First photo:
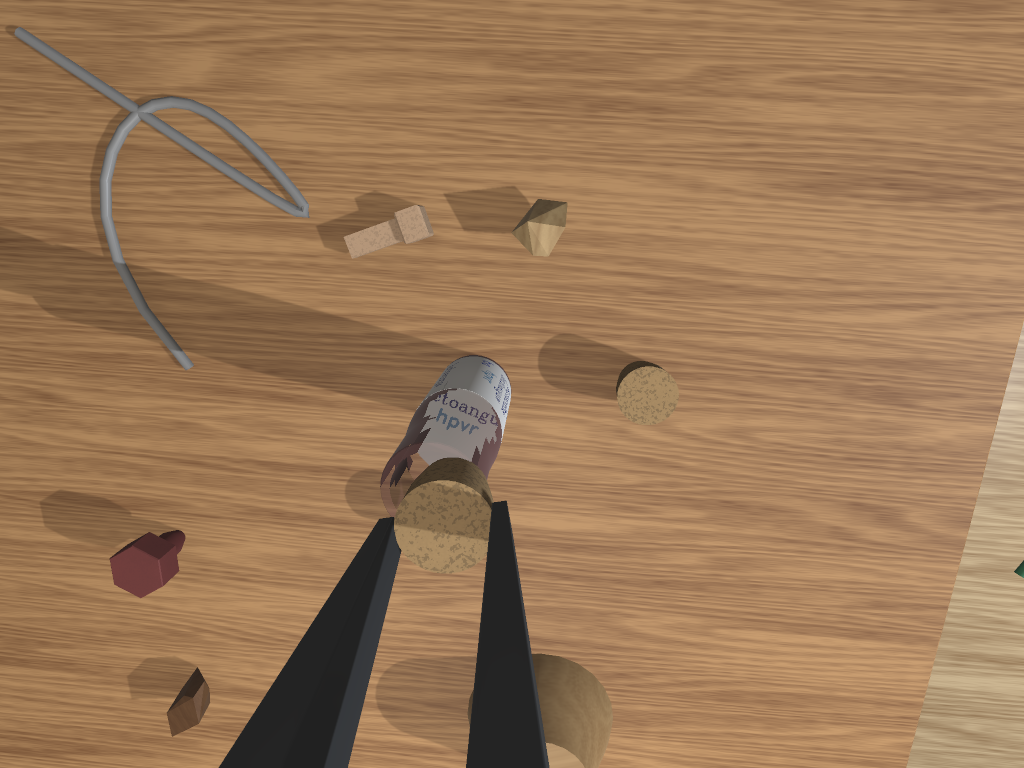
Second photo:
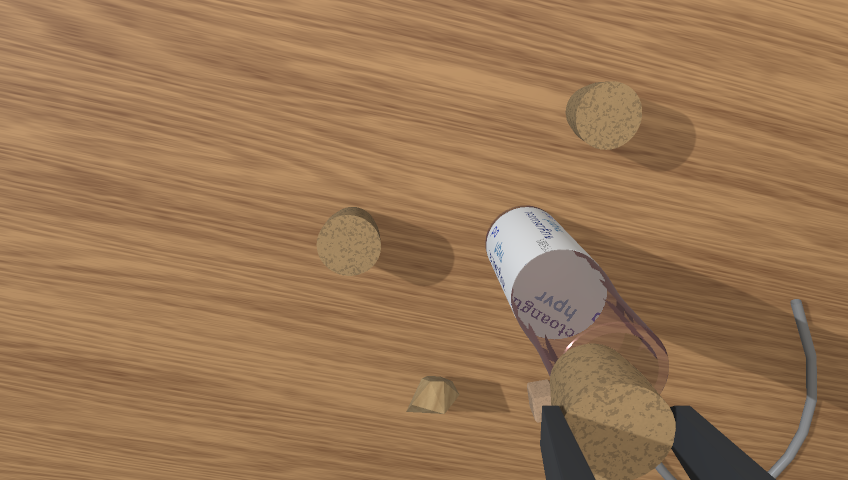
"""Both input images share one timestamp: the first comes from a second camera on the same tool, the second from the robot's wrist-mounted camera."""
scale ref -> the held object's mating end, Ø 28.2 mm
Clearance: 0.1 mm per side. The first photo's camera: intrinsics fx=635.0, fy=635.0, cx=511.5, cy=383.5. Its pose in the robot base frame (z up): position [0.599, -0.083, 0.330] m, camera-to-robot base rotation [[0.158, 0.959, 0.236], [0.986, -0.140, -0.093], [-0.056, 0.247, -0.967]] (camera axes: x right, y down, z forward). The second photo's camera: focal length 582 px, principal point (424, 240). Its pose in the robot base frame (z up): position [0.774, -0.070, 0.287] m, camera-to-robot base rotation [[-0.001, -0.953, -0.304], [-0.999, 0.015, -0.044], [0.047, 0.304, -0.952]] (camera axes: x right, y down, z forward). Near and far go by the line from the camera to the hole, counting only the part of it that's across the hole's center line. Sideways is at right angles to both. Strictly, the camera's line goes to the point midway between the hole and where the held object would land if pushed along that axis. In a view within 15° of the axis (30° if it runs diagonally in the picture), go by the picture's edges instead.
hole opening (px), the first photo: (431, 490)
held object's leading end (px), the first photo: (453, 490)
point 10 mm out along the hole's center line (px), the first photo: (425, 503)
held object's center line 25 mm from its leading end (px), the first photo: (445, 524)
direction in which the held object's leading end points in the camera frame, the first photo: [0.00, -0.24, 0.97]
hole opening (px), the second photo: (612, 374)
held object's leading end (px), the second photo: (589, 378)
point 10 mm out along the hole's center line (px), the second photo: (625, 392)
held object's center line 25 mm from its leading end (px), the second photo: (614, 429)
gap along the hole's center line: 2.1 mm
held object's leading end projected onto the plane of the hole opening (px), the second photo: (587, 375)
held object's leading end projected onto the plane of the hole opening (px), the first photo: (454, 487)
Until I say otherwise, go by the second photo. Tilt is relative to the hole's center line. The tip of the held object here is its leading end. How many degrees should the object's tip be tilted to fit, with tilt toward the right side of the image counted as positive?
-3°
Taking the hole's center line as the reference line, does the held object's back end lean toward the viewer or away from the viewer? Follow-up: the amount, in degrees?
toward, 2°
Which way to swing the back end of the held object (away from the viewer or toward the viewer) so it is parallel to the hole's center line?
away
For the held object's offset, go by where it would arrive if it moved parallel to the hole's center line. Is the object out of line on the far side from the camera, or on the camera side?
On the camera side, 4.4 mm.
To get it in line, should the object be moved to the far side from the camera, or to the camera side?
To the far side from the camera, 4.4 mm.
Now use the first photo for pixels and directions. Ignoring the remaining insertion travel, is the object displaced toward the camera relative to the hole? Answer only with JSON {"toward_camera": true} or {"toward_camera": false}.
{"toward_camera": true}
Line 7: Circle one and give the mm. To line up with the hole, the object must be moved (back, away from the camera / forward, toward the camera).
Back, away from the camera, 4.1 mm
